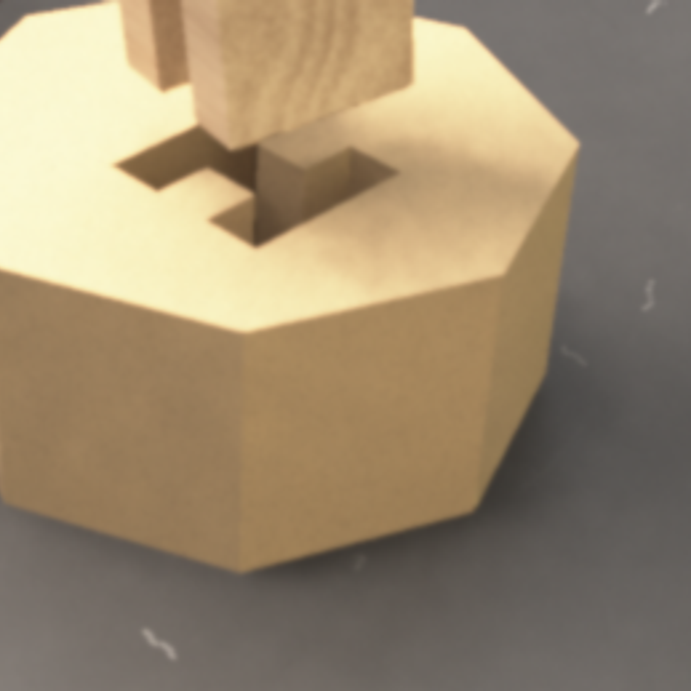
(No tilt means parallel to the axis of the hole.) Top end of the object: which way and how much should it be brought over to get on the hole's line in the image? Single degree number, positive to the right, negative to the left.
6°
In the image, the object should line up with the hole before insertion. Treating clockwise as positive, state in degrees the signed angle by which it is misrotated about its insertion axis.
+14°
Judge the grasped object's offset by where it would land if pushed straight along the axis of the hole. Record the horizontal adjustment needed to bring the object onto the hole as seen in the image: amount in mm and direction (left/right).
2.1 mm left
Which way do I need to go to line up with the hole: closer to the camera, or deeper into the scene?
Closer to the camera.
